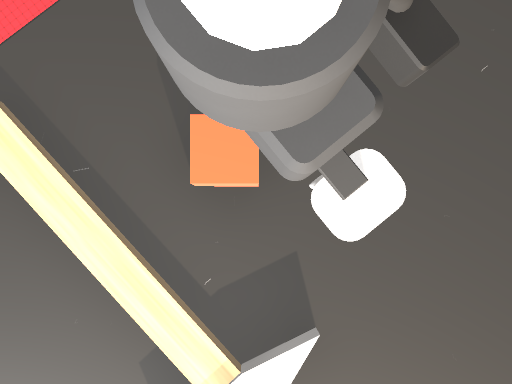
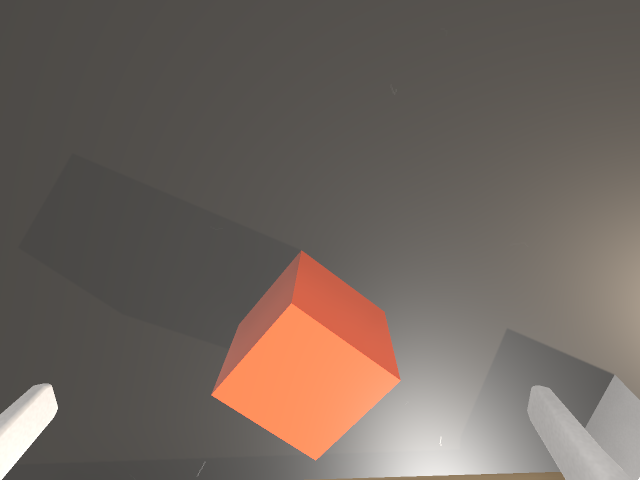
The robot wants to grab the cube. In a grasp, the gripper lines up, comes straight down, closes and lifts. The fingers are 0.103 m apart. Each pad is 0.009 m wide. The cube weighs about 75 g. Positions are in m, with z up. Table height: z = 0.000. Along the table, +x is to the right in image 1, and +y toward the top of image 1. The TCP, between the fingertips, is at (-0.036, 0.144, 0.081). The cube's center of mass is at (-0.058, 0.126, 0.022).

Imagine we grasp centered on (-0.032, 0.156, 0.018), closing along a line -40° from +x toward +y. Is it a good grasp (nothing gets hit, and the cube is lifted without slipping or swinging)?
No.
